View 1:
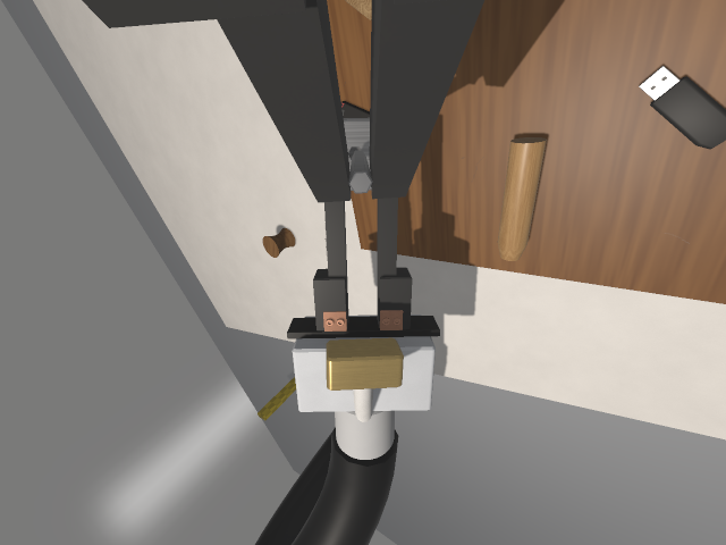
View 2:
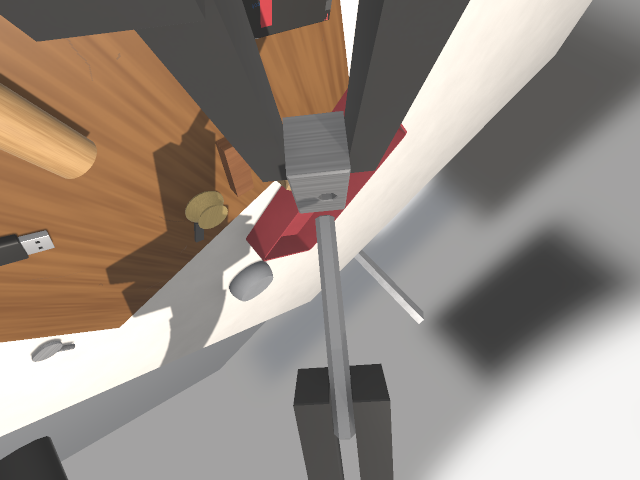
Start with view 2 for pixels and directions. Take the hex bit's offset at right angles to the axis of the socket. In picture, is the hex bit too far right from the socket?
No
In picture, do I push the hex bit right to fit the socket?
Yes
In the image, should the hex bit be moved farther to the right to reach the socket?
Yes
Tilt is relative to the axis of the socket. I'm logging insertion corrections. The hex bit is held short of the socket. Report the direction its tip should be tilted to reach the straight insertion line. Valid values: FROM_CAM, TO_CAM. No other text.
FROM_CAM
